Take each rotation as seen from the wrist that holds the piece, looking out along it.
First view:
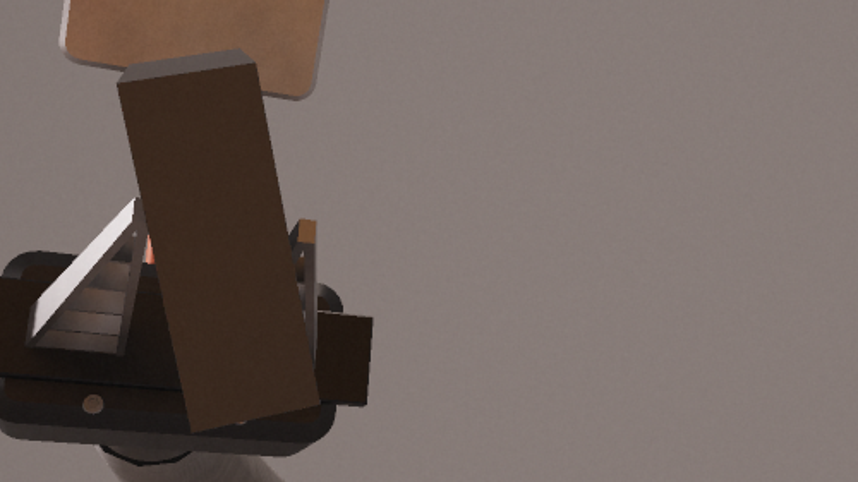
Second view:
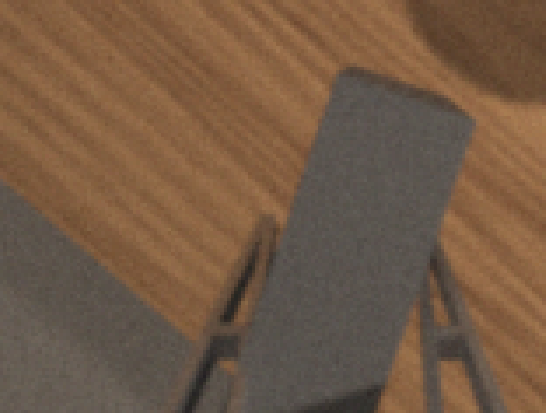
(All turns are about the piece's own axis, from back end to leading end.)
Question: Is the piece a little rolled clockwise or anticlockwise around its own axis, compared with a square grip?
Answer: Clockwise
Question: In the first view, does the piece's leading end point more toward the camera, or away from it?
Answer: Toward
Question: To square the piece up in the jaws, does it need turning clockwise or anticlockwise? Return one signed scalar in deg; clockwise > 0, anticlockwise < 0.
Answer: -19
